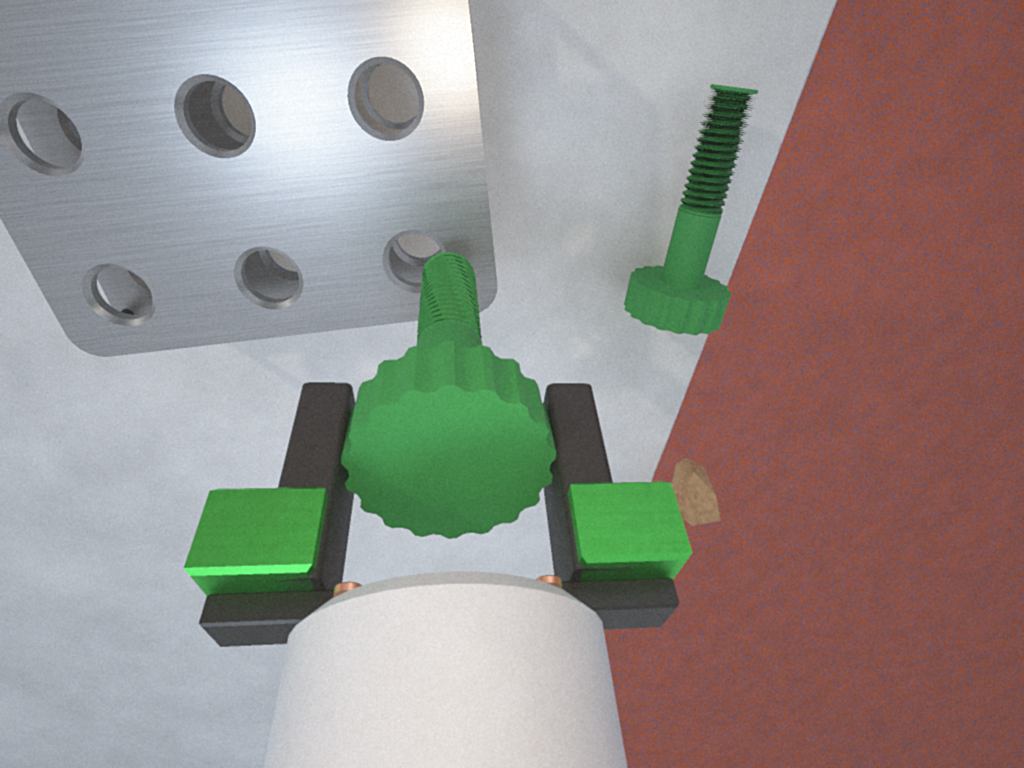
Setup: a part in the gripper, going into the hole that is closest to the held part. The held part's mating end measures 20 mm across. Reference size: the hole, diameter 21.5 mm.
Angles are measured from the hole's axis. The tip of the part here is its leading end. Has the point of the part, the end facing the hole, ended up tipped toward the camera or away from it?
Toward the camera
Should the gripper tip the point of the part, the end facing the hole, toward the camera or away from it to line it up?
Away from it
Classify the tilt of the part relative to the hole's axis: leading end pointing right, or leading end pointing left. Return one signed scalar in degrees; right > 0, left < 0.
-1
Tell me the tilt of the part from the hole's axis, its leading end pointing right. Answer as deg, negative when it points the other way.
-1
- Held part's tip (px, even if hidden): (448, 275)
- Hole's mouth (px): (415, 262)
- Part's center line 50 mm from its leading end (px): (449, 348)
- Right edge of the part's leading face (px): (472, 278)
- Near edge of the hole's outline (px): (417, 235)
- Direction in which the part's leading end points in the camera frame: [-0.10, -0.59, 0.80]
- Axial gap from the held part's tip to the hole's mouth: 13.9 mm
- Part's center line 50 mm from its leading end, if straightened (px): (447, 334)
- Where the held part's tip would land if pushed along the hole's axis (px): (448, 263)
